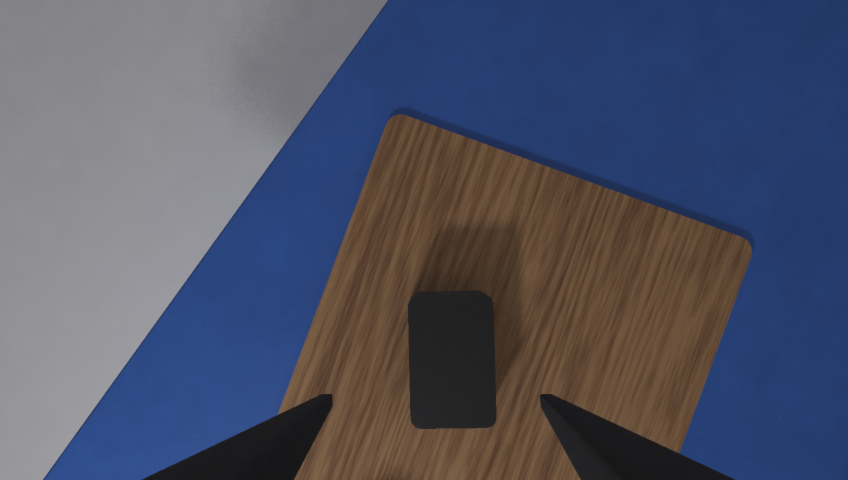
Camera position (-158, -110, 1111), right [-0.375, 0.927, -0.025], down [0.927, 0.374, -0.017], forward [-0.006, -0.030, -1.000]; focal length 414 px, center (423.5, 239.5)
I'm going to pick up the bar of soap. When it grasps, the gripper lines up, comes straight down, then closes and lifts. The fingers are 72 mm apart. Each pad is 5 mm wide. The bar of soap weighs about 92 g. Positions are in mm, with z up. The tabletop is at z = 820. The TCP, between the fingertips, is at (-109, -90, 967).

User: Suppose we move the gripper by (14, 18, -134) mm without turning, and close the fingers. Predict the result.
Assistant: It's held firmly, and lifts cleanly.

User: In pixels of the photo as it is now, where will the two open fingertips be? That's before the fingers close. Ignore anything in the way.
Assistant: (398, 356) and (506, 356)

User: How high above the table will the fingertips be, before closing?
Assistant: 13 mm
